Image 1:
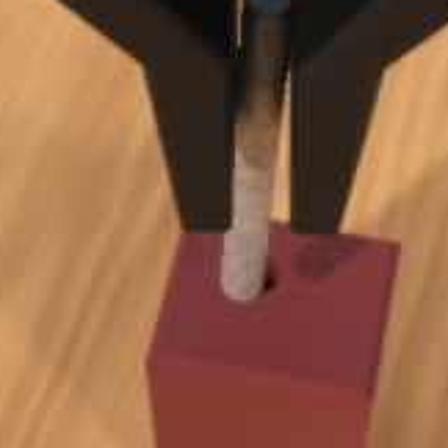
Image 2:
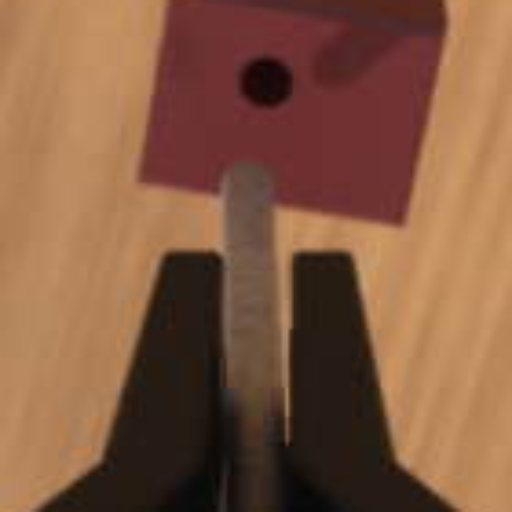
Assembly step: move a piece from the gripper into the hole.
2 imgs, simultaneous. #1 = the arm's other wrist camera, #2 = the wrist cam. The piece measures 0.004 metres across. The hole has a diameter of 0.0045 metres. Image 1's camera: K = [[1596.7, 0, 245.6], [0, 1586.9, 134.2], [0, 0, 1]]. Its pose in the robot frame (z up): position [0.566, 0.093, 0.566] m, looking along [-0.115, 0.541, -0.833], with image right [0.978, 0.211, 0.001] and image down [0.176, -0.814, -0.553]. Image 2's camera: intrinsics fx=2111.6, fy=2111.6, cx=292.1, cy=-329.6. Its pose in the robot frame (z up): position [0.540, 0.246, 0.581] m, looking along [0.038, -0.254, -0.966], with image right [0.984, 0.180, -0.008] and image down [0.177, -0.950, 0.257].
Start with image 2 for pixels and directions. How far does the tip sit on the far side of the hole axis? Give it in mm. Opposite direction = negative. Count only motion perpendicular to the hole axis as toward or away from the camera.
5.2
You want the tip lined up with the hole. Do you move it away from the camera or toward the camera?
Toward
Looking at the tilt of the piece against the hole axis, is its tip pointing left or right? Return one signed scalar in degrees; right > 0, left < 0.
-3
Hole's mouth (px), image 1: [257, 274]
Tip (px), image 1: [241, 284]
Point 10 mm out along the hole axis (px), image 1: [257, 225]
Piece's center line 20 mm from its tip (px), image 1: [252, 175]
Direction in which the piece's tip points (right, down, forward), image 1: [-0.05, 0.55, 0.83]
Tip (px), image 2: [247, 182]
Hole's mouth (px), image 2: [266, 82]
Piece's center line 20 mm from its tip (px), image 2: [252, 322]
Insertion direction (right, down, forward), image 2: [0.01, -0.26, 0.97]
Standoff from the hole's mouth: 7.3 mm
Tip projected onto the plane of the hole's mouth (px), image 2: [249, 139]
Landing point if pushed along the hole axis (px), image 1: [241, 319]
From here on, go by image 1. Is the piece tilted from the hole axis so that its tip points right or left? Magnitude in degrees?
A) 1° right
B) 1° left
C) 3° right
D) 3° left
D
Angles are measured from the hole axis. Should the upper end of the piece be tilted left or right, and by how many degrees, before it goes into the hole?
Left, 3 degrees
